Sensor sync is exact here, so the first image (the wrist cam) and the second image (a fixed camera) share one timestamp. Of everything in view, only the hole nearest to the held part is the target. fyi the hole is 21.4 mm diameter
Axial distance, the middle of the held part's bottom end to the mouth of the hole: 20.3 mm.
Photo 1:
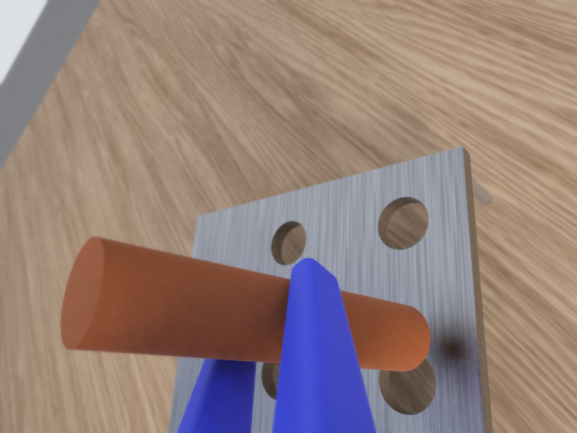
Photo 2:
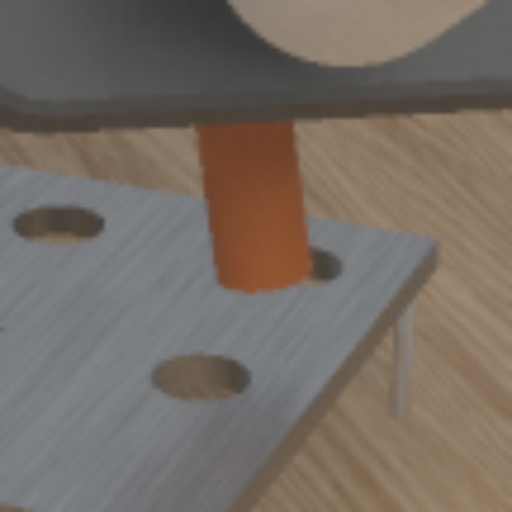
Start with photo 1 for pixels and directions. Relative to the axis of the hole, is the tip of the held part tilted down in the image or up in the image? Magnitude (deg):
Up, 2°

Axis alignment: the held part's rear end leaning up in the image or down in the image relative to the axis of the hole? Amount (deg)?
Down, 2°

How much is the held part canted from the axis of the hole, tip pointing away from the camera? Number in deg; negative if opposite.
-9

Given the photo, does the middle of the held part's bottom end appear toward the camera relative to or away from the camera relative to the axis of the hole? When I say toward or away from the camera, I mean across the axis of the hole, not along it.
Toward

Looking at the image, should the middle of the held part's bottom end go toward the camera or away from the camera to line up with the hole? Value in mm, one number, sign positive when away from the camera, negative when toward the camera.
7.5
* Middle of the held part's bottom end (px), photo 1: (401, 337)
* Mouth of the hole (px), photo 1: (406, 381)
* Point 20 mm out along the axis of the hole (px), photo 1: (377, 379)
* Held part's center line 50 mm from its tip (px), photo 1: (278, 319)
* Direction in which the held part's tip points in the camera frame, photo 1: [0.75, 0.25, 0.61]
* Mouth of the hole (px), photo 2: (201, 377)
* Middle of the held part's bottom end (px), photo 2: (264, 272)
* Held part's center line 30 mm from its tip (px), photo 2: (246, 138)
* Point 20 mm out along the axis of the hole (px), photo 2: (202, 291)
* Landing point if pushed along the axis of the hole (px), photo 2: (261, 359)
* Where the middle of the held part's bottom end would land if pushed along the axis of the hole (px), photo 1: (428, 343)
